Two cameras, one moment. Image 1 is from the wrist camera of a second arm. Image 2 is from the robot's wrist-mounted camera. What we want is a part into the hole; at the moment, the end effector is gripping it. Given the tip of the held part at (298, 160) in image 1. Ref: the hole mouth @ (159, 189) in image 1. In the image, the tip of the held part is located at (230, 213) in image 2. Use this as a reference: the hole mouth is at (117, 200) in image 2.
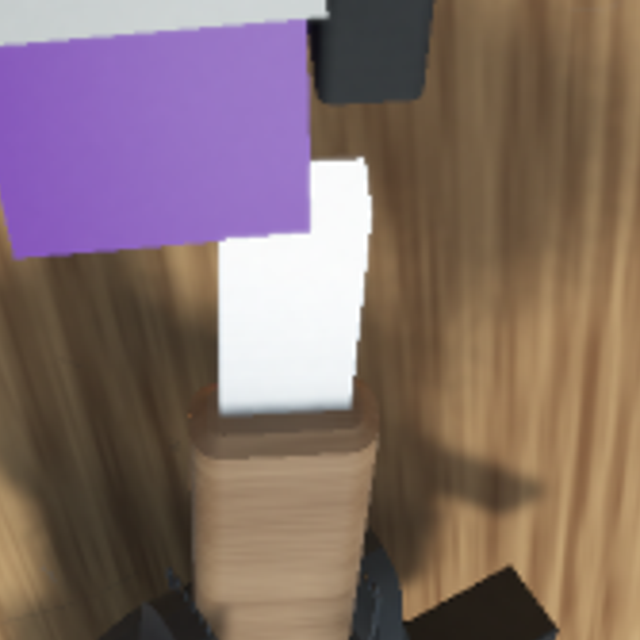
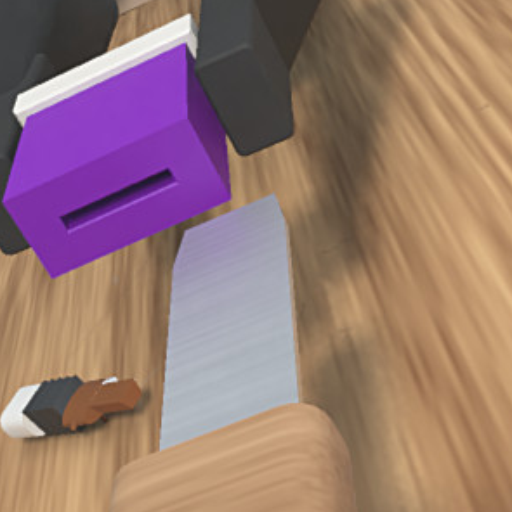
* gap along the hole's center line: 5 mm
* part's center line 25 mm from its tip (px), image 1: (290, 309)
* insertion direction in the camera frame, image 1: [-0.04, -0.69, -0.72]

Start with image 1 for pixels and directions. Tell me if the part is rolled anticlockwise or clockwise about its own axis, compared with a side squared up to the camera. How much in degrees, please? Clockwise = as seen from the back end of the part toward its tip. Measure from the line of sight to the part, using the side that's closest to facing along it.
clockwise, 7 degrees
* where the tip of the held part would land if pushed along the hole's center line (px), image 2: (229, 197)
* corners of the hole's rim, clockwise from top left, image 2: (59, 218), (168, 169), (176, 182), (67, 231)

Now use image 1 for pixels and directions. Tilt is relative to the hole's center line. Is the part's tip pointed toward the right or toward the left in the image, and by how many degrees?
Toward the right, 3°
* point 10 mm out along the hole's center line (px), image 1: (168, 256)

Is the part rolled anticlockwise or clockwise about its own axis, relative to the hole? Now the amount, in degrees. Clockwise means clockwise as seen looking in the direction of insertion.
anticlockwise, 1 degree

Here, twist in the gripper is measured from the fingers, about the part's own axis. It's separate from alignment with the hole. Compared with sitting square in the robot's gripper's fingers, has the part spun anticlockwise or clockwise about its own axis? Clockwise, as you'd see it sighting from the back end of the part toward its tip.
anticlockwise
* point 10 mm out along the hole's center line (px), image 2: (113, 238)

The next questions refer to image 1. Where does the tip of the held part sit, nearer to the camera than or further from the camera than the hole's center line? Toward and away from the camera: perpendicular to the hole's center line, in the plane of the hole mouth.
further

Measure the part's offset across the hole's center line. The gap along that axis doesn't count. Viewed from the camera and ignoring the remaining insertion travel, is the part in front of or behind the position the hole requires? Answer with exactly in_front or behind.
behind

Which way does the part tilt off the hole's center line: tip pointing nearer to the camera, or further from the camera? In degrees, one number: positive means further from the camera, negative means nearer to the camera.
-1

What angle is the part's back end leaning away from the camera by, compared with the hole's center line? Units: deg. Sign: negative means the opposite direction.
1
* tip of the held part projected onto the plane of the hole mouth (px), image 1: (296, 127)
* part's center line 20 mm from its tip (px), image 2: (230, 304)
